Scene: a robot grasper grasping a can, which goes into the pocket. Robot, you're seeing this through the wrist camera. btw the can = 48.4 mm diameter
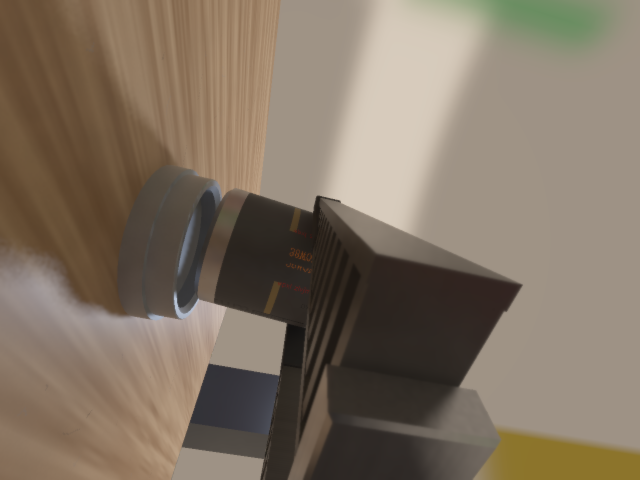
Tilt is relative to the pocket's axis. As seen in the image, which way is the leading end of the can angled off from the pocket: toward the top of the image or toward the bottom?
top
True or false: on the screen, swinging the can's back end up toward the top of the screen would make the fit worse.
False
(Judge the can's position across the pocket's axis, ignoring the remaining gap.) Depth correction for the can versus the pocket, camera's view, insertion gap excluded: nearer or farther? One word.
farther
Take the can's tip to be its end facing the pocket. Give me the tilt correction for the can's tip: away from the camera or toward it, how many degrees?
Away from the camera, 3°
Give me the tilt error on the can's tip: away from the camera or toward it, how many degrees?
Toward the camera, 3°
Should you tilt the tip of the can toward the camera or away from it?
away
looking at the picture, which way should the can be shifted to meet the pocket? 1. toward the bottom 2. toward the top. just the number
1
